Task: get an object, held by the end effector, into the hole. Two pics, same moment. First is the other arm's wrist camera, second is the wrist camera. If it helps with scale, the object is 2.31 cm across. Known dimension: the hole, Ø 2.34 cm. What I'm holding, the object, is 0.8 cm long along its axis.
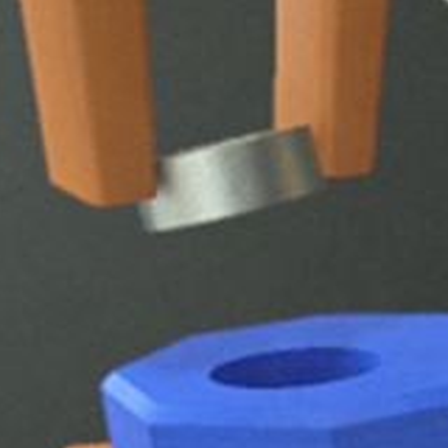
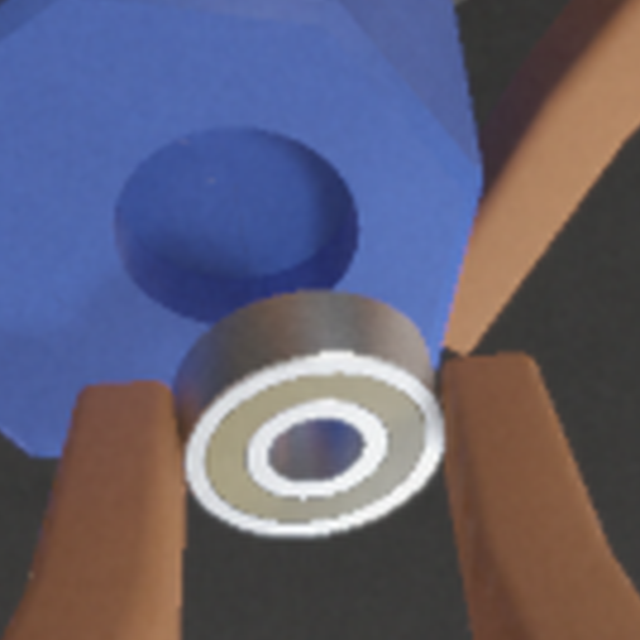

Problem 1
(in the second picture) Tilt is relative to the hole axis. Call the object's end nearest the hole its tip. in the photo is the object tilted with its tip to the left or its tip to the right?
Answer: left
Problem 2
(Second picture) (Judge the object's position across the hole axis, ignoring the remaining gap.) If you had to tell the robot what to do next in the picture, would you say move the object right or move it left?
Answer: I'd say move it left.
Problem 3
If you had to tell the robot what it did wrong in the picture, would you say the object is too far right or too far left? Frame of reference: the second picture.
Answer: I'd say it's too far right.
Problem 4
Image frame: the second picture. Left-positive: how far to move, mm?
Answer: 5 mm
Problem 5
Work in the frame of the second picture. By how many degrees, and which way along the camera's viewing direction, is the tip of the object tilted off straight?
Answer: 6.0° toward the camera
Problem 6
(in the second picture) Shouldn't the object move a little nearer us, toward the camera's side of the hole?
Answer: Yes
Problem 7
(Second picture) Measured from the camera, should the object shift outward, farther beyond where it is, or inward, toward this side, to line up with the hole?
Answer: Inward
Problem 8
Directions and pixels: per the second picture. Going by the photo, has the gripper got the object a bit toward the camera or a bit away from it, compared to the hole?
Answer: A bit away from the camera, 1 mm.
